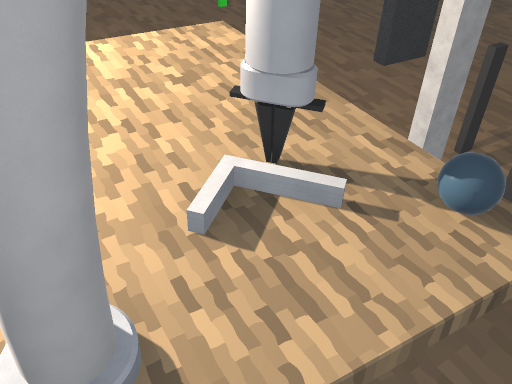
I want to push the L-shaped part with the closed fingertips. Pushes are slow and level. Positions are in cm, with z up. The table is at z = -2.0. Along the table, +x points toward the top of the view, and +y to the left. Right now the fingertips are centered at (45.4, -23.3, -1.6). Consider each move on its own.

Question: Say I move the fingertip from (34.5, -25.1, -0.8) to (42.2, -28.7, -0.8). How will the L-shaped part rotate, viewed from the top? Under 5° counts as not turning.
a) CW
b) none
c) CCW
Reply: c

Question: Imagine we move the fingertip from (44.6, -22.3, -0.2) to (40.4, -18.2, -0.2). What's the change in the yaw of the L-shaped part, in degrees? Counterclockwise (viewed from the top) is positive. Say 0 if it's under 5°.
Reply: 18

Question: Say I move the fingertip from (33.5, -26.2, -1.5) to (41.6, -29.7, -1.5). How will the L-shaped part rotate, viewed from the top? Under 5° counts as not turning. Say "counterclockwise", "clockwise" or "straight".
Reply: counterclockwise

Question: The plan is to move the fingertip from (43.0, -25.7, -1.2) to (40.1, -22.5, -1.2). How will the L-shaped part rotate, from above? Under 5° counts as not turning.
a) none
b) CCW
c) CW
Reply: a

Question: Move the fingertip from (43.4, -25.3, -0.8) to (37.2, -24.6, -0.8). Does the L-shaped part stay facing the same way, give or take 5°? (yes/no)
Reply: no

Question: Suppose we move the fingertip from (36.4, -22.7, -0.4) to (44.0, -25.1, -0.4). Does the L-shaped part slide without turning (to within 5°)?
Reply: No

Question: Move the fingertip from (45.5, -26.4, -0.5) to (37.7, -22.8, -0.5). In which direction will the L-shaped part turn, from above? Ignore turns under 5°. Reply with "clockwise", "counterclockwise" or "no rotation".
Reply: clockwise

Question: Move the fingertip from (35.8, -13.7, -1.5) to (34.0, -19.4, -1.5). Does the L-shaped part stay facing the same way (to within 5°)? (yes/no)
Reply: no

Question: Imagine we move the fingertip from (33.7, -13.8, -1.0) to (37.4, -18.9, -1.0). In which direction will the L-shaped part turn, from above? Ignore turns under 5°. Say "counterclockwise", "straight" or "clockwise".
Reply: counterclockwise

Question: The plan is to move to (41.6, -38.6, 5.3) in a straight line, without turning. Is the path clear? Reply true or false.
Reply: true
